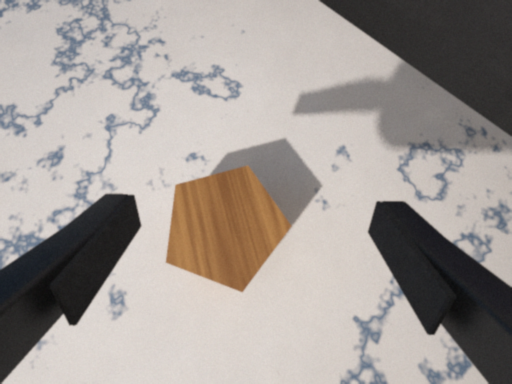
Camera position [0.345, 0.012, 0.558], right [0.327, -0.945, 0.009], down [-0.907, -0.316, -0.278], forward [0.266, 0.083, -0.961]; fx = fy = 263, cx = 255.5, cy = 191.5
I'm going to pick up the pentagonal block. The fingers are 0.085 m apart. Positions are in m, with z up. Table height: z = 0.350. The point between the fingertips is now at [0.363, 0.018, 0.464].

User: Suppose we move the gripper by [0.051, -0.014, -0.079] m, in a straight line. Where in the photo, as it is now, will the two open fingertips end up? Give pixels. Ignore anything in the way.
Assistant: [236, 172] and [357, 175]

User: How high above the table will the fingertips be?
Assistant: 0.035 m

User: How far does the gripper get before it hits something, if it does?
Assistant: About 0.085 m

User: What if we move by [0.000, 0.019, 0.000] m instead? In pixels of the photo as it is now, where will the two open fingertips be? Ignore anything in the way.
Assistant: [93, 194] and [321, 200]

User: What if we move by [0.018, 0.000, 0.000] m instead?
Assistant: [160, 166] and [381, 171]

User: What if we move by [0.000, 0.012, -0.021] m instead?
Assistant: [134, 212] and [325, 217]

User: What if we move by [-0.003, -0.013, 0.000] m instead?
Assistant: [168, 230] and [405, 237]

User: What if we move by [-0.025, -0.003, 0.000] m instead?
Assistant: [113, 282] and [364, 289]

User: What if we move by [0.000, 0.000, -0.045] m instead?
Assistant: [174, 228] and [335, 232]

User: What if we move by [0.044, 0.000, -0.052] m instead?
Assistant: [207, 159] and [349, 163]

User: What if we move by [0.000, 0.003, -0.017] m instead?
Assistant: [148, 216] and [346, 221]
